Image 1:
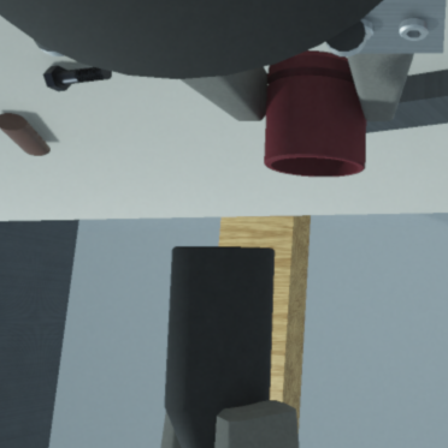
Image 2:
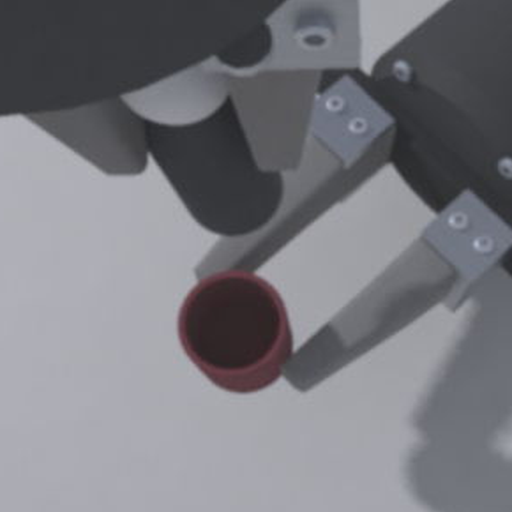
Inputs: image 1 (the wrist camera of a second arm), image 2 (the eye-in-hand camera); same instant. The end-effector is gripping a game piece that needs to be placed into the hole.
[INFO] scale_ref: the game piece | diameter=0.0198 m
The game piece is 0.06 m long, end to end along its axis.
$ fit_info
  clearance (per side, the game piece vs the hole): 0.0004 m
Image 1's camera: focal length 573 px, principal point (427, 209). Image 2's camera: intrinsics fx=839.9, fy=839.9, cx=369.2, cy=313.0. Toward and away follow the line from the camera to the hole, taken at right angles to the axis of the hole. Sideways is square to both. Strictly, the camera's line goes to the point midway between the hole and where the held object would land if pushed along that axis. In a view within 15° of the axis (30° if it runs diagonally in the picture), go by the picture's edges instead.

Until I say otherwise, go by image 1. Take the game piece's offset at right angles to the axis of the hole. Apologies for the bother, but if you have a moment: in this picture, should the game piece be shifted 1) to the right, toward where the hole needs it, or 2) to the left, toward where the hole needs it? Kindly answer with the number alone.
1
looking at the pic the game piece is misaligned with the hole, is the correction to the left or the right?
to the right
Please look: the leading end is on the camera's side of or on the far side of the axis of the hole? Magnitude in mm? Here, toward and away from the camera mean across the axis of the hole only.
Camera's side, 12.7 mm
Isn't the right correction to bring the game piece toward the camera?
No
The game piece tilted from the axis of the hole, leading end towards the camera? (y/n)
Yes
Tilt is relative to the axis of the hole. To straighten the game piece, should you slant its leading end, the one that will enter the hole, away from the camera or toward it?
away
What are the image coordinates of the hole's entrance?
(315, 167)
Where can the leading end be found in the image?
(225, 247)
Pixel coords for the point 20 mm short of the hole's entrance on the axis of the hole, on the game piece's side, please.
(313, 251)
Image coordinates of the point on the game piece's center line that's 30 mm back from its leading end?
(218, 398)
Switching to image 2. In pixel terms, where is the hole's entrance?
(232, 322)
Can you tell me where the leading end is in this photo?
(233, 189)
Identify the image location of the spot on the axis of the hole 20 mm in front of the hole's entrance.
(219, 298)
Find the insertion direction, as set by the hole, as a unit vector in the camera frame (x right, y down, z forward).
[-0.03, 0.24, 0.97]
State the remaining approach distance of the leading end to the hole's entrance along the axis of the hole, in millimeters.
20.5 mm
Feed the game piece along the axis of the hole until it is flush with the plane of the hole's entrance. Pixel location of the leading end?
(245, 224)
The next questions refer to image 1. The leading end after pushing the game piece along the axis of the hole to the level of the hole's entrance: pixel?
(230, 149)
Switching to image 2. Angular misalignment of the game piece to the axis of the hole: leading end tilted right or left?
Right
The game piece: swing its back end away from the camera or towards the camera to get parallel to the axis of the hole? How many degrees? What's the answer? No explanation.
Away, 0.8°
